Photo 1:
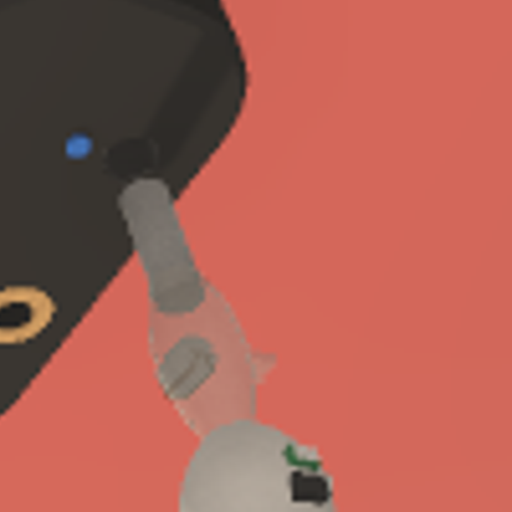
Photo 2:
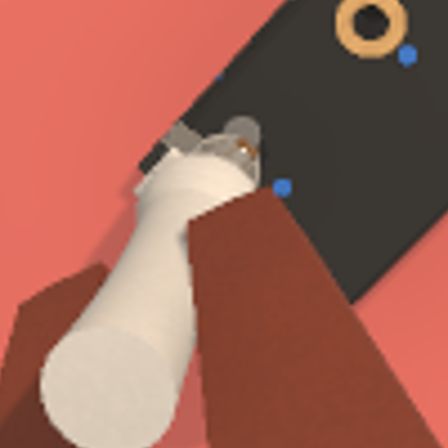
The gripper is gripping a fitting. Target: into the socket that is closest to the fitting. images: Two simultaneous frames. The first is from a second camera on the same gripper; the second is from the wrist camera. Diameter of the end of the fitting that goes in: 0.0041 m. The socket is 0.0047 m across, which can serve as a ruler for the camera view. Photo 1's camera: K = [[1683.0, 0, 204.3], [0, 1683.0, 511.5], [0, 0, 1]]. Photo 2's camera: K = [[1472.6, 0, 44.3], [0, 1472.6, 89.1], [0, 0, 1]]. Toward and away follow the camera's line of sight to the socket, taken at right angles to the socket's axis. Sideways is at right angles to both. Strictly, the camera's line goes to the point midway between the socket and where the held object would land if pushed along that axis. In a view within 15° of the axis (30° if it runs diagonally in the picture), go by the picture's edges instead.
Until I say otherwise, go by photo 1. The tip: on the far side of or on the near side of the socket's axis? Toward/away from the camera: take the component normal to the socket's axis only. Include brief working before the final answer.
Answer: Photo 1: tip at (143, 195), socket at (130, 159)
Photo 2: tip at (242, 134), socket at (247, 155)
Let g be the gap along the axis, d the offset away from photo 1's camera, and s the offset to the right in photo 1
s ≈ 0.0 mm
In photo 1 it looks 3.1 mm out along the axis: 0.74 g + 0.67 d = 3.1
In photo 2 it looks -1.9 mm out along the axis: 0.27 g - 0.83 d + 0.49 s = -1.9
Solving: g = 1.6 mm, d = 2.8 mm
=> Far side
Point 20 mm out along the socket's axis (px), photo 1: (196, 343)
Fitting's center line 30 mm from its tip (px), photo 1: (247, 483)
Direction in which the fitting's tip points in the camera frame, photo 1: [-0.28, -0.82, 0.51]
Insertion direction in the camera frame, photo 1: [-0.28, -0.82, 0.51]
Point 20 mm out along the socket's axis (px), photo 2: (223, 204)
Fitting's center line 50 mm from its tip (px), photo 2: (166, 280)
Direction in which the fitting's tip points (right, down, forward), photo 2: [0.25, -0.20, 0.95]
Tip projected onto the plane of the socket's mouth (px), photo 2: (244, 130)
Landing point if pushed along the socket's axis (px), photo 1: (138, 181)
